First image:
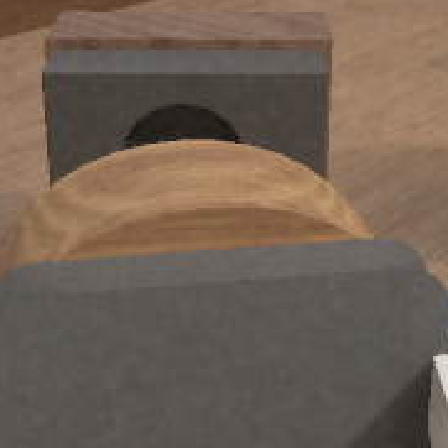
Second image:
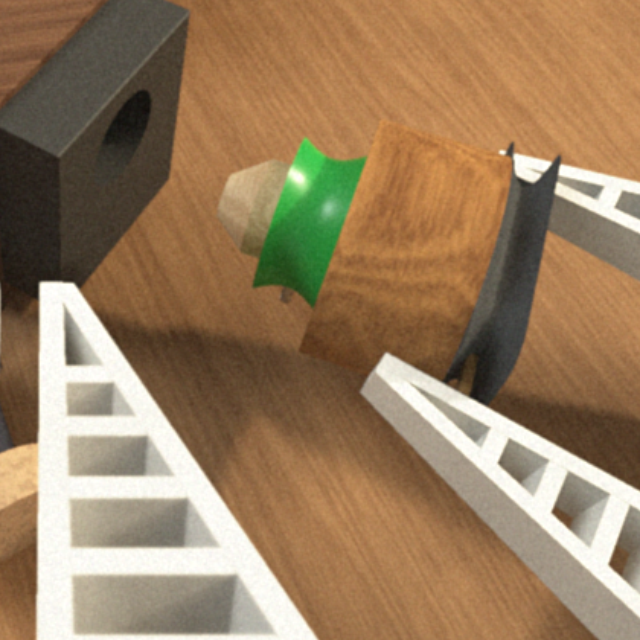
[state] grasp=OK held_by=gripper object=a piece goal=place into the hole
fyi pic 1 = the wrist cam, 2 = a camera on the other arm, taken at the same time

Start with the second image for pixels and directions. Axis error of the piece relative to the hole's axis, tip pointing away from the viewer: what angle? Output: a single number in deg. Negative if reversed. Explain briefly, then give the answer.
If it were straight, the piece would be seen about 77° from end-on
It's seen about 83° from end-on
Its tail end leans 83 - 77 = 6° away from the viewer, so its tip points toward the viewer
So: -6

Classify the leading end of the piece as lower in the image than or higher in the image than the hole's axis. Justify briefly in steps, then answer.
Tip at (224, 195), hole at (123, 138)
Gap along the axis ≈ 27.5 mm
Pushed straight in, it lands at (119, 143)
Its miss has a component of 6.7 px toward the bottom of the picture
Scale that way ≈ 4.37 px/mm
Offset = 6.7 / 4.37 = 1.5 mm
So: Lower

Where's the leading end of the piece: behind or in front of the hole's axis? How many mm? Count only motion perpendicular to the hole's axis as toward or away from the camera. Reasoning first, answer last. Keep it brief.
The second image: tip at (224, 195), hole at (123, 138)
The first image: tip at (164, 218), hole at (183, 165)
Let g be the gap along the axis, d the offset away from the second image's camera, and s the offset downward in the second image
s ≈ 1.5 mm
In the second image it looks 25.5 mm out along the axis: 0.94 g + 0.33 d = 25.5
In the first image it looks -2.0 mm across the axis (right is positive): 0.72 d - 0.69 s = -2.0
Solving: g = 27.6 mm, d = -1.3 mm
So: 1.3 mm in front
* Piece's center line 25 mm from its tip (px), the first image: (184, 278)
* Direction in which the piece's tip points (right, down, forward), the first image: [-0.18, -0.41, 0.90]
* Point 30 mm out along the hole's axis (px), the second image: (238, 195)
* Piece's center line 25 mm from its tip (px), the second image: (336, 232)
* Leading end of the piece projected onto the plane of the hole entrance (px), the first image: (173, 164)
